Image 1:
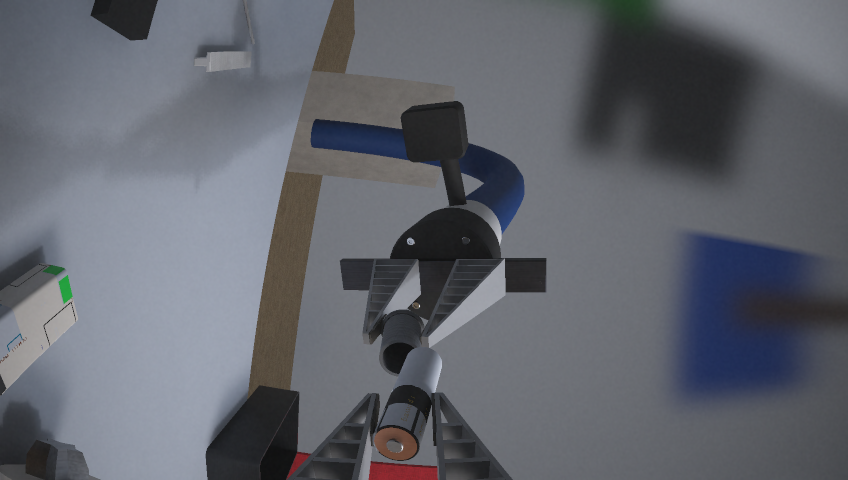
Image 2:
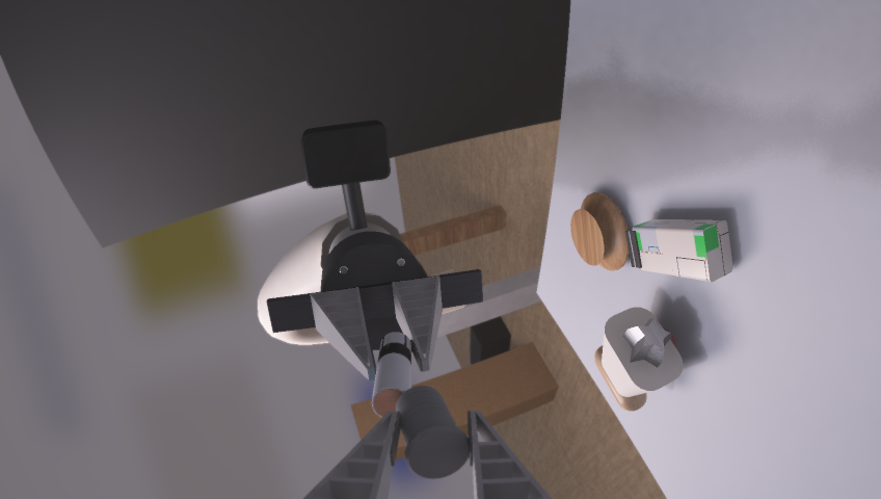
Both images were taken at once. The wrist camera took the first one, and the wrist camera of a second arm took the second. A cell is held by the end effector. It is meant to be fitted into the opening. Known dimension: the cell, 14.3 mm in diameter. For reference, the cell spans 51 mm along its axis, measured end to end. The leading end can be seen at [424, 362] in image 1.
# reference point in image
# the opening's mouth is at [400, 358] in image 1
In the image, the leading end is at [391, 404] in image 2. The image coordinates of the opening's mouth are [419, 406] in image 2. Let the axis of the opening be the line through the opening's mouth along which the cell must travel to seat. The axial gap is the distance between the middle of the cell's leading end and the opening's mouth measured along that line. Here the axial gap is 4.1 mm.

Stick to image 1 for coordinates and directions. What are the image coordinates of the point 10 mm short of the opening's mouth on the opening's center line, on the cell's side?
[399, 371]
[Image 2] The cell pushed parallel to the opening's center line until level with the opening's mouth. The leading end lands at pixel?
[393, 410]
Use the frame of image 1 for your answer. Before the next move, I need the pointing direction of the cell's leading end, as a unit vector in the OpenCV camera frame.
[0.17, -0.24, 0.96]
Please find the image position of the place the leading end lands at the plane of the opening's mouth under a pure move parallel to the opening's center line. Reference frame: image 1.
[424, 357]
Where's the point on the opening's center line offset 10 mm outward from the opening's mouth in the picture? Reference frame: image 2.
[414, 392]
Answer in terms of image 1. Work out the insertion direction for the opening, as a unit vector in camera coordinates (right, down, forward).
[-0.01, -0.23, 0.97]
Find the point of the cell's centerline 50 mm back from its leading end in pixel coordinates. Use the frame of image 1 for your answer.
[395, 444]
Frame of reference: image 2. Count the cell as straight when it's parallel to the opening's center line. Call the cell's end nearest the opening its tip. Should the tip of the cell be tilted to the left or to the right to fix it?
The tip should be tilted to the right.
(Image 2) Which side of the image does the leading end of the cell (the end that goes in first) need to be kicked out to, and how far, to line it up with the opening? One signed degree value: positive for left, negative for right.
-10°
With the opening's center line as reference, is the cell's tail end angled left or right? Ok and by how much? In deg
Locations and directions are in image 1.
left, 10°
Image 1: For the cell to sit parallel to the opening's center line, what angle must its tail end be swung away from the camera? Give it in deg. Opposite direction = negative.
-1
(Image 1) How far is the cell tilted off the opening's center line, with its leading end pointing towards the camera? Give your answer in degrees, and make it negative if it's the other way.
1
